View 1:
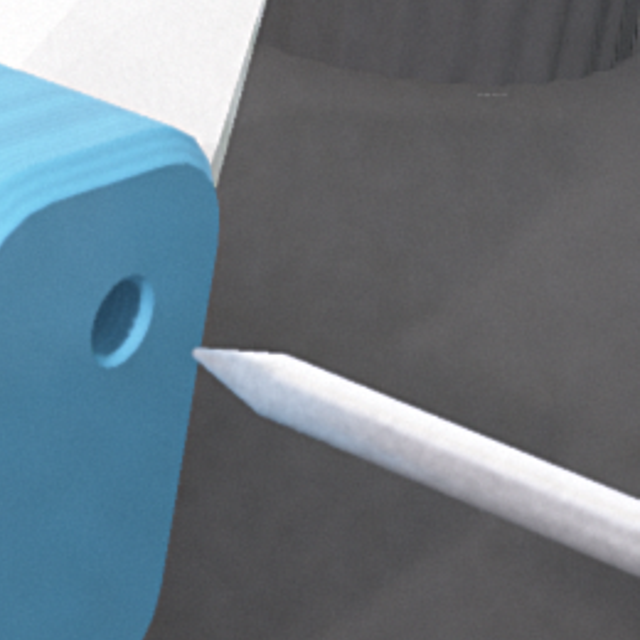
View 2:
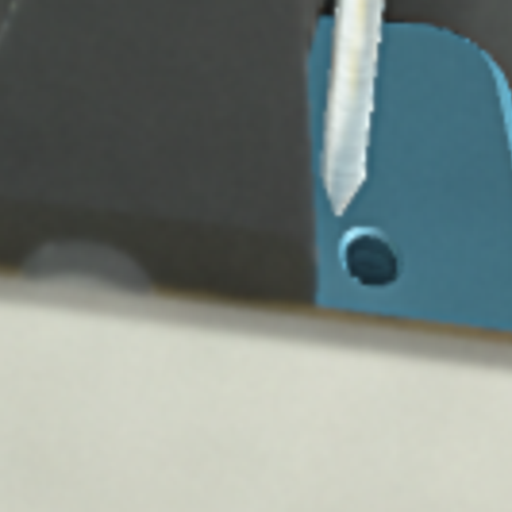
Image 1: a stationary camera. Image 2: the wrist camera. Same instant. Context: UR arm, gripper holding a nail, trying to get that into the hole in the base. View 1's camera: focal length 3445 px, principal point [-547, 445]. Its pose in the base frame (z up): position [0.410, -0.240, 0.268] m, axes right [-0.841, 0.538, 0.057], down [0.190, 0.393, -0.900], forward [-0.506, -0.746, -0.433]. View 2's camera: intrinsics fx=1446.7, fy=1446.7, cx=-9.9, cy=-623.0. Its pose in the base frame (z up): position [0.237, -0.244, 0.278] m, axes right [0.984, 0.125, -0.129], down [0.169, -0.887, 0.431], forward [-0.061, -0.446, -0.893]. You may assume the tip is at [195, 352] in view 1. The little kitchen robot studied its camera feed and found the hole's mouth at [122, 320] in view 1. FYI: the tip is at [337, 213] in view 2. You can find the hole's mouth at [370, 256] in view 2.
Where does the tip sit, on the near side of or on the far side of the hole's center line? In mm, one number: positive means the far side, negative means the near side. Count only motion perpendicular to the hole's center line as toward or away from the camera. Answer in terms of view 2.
1
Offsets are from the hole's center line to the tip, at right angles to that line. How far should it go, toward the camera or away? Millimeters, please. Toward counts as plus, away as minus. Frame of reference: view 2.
+1 mm
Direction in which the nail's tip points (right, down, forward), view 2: [0.04, 0.90, 0.43]
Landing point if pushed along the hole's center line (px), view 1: [151, 333]
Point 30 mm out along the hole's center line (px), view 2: [399, 20]
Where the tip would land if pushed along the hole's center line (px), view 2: [335, 236]
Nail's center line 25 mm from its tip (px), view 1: [580, 514]
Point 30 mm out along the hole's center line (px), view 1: [585, 515]
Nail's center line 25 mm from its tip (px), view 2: [357, 17]
